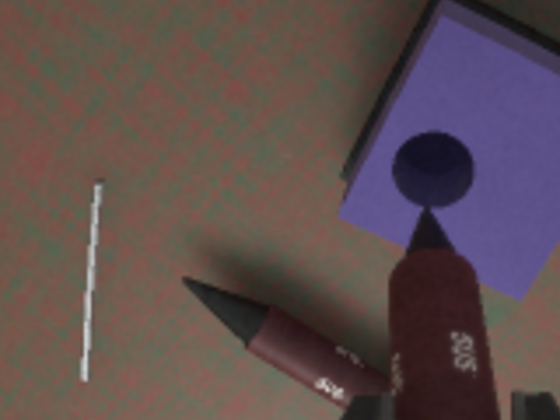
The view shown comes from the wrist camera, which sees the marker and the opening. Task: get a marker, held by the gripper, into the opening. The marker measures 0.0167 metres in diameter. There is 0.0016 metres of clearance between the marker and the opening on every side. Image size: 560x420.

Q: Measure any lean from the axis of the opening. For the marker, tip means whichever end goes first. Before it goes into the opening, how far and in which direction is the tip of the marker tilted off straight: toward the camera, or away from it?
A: 8° toward the camera

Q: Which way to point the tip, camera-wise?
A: Away from the camera.

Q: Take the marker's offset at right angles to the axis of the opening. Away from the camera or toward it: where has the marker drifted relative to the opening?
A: Toward it

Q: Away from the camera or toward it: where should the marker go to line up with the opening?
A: Away from it

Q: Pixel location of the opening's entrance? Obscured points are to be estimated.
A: [433, 170]

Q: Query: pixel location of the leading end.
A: [426, 210]

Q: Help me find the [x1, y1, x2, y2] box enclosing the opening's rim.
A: [392, 131, 474, 208]

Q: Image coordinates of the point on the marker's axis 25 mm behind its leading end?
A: [432, 277]

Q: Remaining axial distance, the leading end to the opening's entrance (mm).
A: Can't tell exactly at this size: probably 16 to 38 mm. A closer look would settle it.

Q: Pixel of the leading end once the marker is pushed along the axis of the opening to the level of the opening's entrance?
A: [428, 164]
